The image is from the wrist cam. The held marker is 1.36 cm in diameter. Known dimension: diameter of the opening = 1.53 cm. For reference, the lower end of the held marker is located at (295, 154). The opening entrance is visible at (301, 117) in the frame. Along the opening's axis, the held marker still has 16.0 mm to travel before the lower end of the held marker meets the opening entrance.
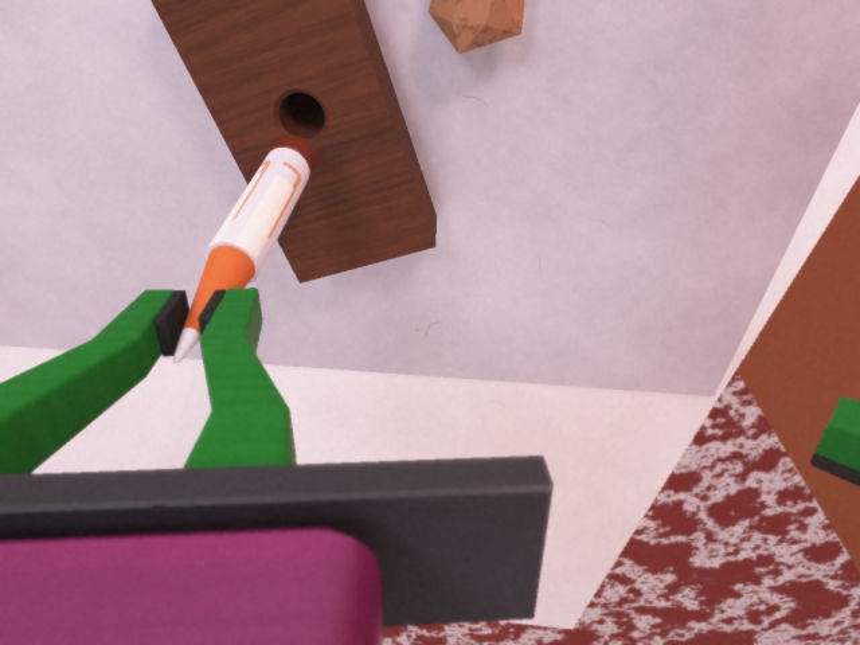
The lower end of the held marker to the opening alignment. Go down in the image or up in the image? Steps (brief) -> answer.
Leading end at (295, 154), opening at (301, 117)
Gap along the axis ≈ 16.0 mm
Pushed straight in, it lands at (306, 137)
Its miss has a component of 19.5 px down in the image
Scale that way ≈ 3.03 px/mm
Offset = 19.5 / 3.03 = 6.4 mm
So: up
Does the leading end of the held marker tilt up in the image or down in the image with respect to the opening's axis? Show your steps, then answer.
Leading end at (295, 154)
50 mm back along its center line: (240, 250)
If it were straight, that would be at (252, 226)
The difference has a component of 26.4 px down in the image
At about 3.65 px/mm, that's 26.4 / 3.65 = 7.2 mm
Its back end leans asin(7.2 / 50) = 8° that way, so its leading end points up in the image
So: up
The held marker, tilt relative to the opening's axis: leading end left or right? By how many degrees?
5° right
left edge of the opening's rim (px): (278, 117)
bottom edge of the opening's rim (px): (304, 140)
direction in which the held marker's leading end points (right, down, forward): [0.12, -0.70, 0.71]
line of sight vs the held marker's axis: 34°
